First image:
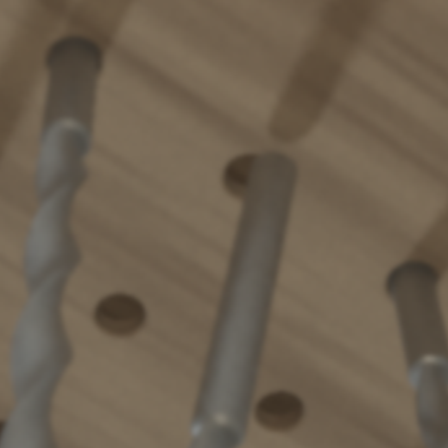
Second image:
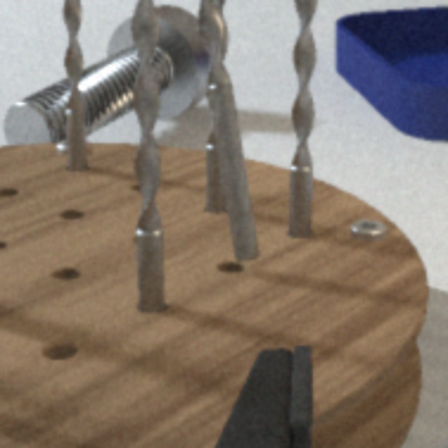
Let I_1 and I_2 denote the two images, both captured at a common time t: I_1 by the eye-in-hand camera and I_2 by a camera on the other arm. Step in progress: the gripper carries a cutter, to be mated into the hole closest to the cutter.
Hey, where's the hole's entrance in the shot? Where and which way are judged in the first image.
x=250, y=177
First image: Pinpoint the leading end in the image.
x=275, y=166
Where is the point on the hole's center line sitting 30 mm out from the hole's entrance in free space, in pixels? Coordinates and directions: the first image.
x=267, y=394
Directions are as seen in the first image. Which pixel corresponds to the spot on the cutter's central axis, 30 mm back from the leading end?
x=218, y=427
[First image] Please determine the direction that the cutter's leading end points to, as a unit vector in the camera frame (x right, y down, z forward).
[0.18, -0.58, 0.79]
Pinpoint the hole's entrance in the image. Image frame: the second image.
x=231, y=266
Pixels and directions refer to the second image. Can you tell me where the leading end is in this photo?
x=247, y=258
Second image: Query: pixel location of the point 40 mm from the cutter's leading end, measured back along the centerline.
x=211, y=31
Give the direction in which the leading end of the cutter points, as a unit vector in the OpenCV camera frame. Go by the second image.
[0.15, 0.97, 0.19]
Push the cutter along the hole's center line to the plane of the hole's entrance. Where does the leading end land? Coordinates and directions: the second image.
x=247, y=271
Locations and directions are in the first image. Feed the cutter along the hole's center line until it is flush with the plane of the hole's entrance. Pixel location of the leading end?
x=274, y=151
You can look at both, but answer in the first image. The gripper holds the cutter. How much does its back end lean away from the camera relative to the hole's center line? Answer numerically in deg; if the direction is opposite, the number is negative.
+8.6
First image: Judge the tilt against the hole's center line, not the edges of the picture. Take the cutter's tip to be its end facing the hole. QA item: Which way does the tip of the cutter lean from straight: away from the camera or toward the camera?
The tip leans 8.6° toward the camera.
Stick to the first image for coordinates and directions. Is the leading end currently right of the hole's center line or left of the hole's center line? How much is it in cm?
Right, 0.25 cm
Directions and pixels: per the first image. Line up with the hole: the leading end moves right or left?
Left
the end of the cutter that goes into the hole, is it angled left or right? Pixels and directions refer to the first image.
right
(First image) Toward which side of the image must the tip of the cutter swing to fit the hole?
Left
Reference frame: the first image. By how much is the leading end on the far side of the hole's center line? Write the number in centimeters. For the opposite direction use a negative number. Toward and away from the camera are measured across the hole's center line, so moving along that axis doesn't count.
-0.27
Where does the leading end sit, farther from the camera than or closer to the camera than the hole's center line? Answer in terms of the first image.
Closer
